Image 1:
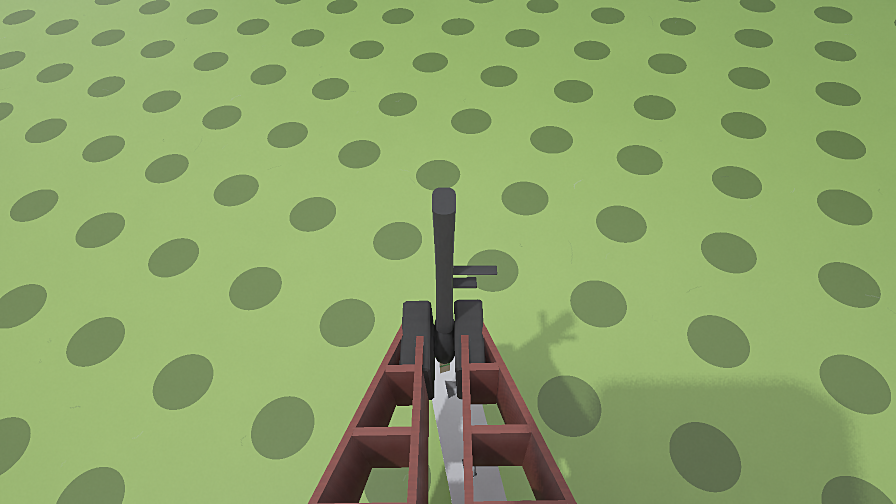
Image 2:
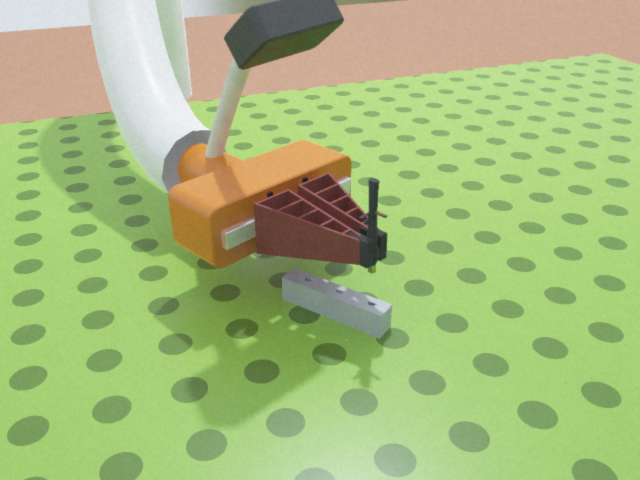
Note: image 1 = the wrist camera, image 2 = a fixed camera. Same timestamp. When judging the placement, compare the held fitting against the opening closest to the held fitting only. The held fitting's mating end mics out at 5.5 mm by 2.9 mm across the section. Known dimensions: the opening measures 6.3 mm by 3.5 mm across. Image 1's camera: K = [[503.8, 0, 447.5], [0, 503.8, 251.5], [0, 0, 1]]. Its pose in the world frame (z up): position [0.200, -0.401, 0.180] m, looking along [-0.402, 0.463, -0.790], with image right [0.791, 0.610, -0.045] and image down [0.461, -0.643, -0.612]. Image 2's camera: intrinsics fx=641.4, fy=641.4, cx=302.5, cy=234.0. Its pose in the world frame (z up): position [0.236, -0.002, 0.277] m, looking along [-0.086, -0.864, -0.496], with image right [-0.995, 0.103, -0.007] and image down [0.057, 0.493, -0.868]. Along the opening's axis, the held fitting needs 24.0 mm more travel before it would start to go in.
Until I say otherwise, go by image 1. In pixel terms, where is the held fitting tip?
[444, 365]

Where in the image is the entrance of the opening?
[451, 388]

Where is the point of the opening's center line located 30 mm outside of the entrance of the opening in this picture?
[447, 346]

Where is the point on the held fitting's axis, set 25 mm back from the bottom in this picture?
[444, 321]

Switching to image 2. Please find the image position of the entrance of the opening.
[371, 303]

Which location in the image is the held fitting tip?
[371, 271]

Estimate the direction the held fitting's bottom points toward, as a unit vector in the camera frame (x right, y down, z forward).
[0.03, 0.85, 0.53]

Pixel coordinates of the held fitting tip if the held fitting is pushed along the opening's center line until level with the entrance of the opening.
[369, 301]

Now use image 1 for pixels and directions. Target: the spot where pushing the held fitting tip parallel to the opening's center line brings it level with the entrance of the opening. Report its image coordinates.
[448, 396]

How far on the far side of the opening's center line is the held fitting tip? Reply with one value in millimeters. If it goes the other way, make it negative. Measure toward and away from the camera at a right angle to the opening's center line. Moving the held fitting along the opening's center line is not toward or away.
-2.8

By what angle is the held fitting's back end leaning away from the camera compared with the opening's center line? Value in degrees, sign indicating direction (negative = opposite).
0

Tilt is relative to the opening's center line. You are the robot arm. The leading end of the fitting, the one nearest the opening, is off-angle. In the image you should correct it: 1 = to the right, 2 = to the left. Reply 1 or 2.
1

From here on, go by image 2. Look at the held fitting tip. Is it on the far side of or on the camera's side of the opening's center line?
far side

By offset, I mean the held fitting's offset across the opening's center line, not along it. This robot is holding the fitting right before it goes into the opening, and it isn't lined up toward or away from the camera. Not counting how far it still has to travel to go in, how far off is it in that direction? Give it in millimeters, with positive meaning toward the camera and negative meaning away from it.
-2.7 mm
